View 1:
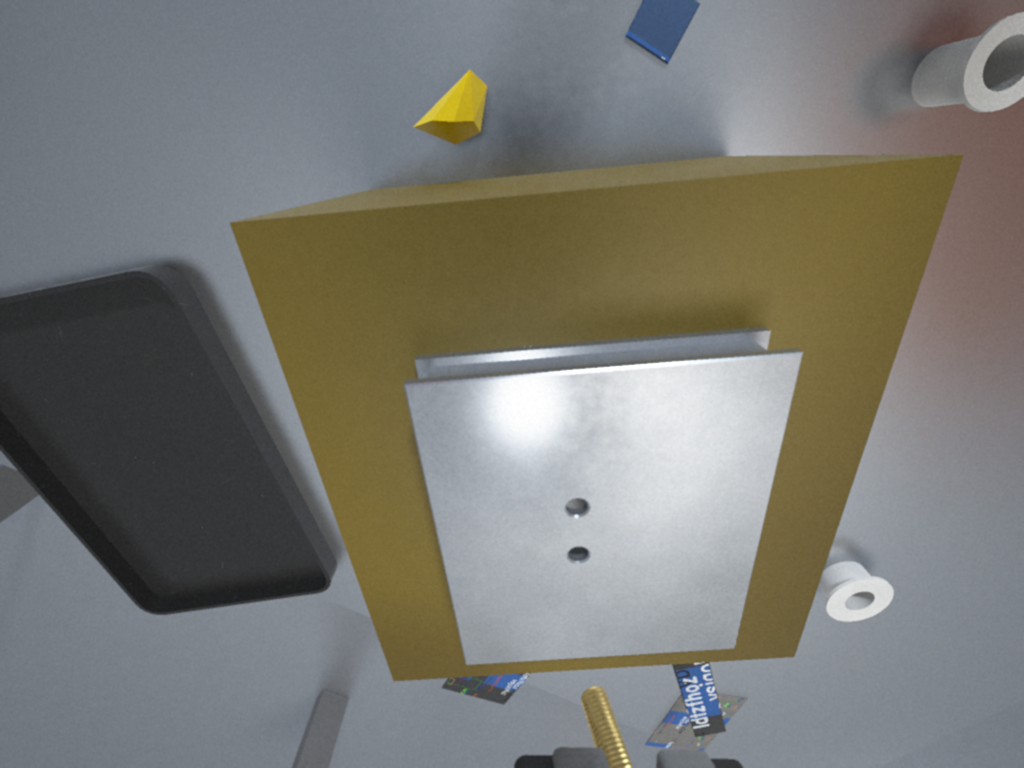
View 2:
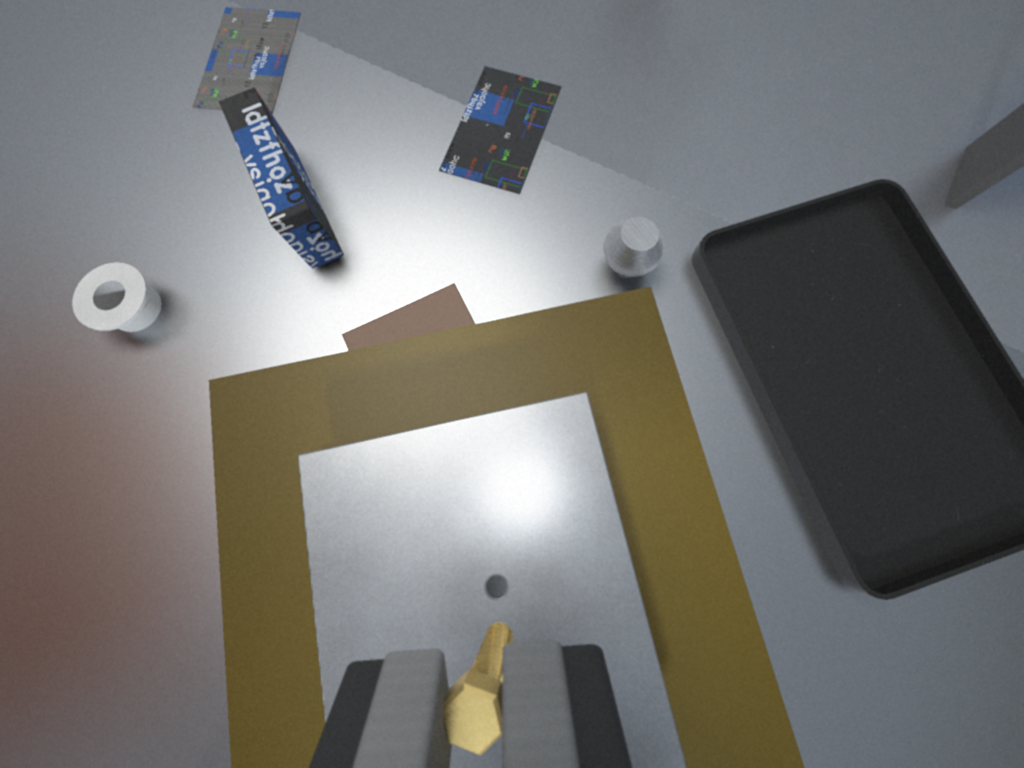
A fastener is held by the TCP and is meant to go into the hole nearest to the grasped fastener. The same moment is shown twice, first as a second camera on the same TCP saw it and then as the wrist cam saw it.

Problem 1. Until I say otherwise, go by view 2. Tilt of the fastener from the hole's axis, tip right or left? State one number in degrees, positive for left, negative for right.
-7.0
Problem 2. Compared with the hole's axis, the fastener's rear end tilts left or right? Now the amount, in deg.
Left, 7.0°
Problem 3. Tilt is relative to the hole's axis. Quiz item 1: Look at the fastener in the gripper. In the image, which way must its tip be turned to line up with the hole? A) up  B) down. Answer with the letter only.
B
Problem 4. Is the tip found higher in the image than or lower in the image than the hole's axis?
Lower
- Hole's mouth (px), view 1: x=578, y=555
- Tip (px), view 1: x=593, y=695
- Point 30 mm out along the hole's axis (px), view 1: x=600, y=677
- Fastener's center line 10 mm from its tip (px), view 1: x=612, y=753
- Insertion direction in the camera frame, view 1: [-0.01, -0.46, 0.89]
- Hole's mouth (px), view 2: x=496, y=587
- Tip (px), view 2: x=499, y=635
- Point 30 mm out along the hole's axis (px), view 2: x=488, y=621
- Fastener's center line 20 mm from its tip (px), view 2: x=474, y=711
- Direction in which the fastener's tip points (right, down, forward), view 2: [0.14, 0.07, 0.99]
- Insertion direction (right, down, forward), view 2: [0.01, 0.23, 0.97]
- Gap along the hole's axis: 34.0 mm
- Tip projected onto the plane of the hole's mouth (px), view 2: x=505, y=592
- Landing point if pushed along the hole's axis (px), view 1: x=570, y=551
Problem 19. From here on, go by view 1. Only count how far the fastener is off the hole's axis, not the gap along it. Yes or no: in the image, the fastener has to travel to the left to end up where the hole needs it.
No
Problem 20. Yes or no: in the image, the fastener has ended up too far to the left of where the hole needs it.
Yes
